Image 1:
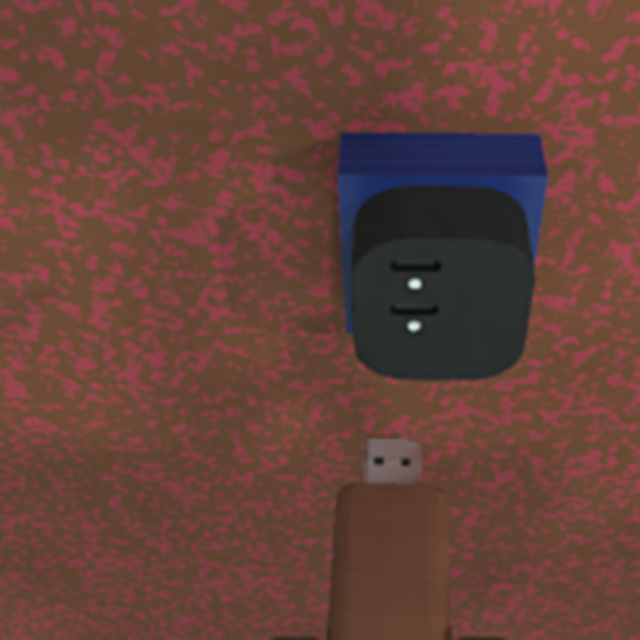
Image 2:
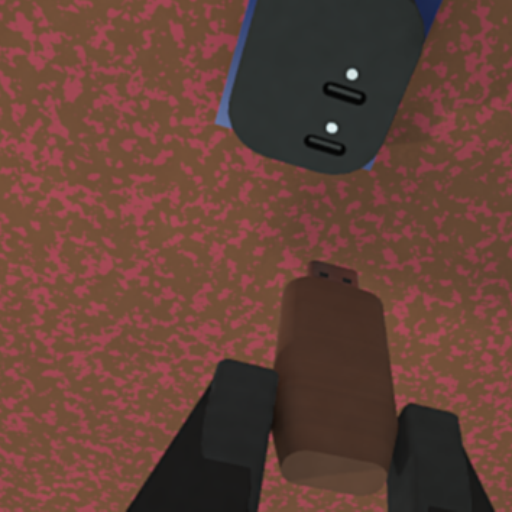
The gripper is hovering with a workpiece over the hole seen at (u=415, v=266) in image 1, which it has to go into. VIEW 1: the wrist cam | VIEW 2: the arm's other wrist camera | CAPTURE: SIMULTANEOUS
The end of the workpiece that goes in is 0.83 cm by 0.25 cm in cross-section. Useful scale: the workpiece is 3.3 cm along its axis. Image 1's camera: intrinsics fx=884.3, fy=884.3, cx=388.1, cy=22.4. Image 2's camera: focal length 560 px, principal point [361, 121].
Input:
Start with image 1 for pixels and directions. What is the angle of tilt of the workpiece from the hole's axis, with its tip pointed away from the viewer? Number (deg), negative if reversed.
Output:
-3.7
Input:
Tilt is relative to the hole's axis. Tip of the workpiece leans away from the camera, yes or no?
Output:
No
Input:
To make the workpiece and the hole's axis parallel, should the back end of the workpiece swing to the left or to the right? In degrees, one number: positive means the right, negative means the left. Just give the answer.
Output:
+1.0
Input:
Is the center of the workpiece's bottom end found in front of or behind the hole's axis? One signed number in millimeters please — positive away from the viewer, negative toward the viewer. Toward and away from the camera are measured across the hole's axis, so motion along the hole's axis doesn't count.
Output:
-3.4
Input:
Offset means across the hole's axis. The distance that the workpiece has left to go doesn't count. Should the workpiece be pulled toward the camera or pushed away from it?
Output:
pushed
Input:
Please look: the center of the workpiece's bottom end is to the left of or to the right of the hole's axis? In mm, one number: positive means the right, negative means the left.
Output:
-3.7
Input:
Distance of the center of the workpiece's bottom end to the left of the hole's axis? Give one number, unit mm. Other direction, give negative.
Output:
+3.7
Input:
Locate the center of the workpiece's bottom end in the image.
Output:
[392, 441]
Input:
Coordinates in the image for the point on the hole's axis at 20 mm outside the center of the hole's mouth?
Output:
[417, 372]
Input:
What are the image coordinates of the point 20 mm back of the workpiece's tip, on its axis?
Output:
[389, 605]
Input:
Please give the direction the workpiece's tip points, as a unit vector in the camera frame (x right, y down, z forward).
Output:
[0.02, -0.64, 0.77]
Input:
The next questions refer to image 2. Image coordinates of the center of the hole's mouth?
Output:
[325, 145]
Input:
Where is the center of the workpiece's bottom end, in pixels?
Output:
[332, 270]
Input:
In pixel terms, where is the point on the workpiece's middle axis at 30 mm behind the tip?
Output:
[334, 449]
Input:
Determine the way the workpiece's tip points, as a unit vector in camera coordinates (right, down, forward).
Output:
[-0.05, -0.38, 0.92]
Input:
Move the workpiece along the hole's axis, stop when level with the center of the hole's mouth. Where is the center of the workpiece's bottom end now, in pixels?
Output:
[337, 164]
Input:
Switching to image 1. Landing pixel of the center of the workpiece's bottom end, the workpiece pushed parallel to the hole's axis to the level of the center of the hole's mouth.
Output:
[393, 253]
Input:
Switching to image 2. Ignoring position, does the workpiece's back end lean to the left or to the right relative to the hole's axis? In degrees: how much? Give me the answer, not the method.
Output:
right, 1.9°
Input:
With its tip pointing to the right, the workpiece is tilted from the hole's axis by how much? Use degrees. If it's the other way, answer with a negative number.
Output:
-1.9
